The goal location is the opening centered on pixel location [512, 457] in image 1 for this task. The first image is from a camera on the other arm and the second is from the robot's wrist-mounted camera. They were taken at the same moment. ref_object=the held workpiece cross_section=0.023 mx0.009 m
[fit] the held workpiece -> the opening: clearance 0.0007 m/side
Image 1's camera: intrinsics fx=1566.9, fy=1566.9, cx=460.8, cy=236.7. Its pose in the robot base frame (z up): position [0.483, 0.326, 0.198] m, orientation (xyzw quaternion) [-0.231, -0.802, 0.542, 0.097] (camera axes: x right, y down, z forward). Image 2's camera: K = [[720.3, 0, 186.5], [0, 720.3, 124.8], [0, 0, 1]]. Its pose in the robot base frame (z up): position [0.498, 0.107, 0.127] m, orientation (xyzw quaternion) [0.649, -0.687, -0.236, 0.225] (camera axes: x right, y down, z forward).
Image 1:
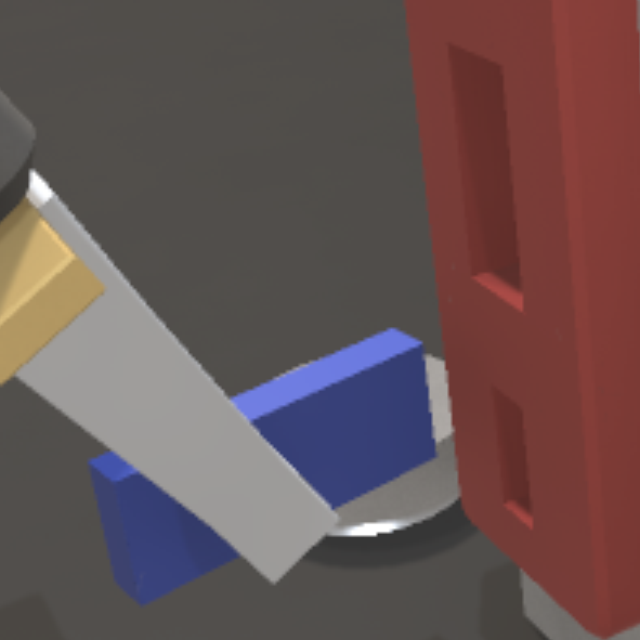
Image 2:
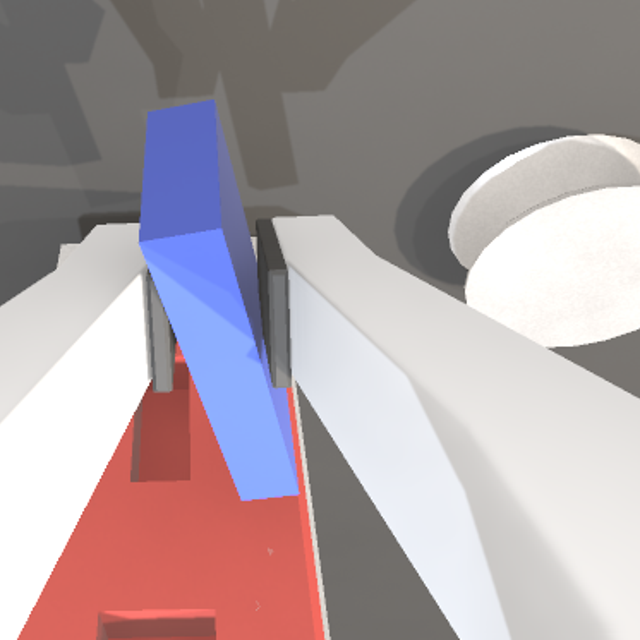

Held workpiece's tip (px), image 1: [414, 392]
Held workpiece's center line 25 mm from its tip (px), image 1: [297, 448]
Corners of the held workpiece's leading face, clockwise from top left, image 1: [392, 327], [422, 343], [436, 457], [407, 439]
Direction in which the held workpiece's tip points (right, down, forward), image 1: [0.78, -0.32, 0.54]
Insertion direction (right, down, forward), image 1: [0.87, -0.27, 0.41]
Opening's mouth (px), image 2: [161, 414]
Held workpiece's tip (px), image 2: [264, 427]
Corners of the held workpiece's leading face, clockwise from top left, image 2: [233, 369], [283, 362], [299, 494], [241, 500]
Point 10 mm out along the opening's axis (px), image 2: [157, 383]
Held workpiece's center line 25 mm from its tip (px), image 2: [235, 338]
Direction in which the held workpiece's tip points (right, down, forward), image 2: [0.23, 0.77, 0.60]
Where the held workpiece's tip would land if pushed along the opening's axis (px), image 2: [263, 454]
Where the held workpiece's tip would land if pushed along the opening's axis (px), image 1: [458, 377]
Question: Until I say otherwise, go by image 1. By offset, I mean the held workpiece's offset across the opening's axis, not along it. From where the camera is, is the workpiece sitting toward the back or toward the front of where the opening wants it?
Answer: back
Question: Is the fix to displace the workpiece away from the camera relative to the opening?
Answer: No
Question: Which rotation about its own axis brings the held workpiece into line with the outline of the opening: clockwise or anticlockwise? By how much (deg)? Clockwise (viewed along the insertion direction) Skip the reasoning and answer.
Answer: 0°
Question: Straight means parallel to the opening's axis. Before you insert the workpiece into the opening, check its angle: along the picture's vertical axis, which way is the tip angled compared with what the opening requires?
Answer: Up
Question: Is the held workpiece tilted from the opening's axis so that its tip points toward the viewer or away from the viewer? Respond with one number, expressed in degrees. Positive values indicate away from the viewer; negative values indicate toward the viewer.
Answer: 8
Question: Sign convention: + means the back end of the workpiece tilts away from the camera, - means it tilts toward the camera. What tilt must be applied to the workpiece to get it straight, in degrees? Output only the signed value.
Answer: +8
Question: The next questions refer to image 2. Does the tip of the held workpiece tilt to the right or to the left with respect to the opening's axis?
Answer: Right
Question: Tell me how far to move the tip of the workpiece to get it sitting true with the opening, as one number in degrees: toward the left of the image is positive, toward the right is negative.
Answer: 10°
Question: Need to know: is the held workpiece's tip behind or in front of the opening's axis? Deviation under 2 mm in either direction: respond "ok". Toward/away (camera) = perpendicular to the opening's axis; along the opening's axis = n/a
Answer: In front
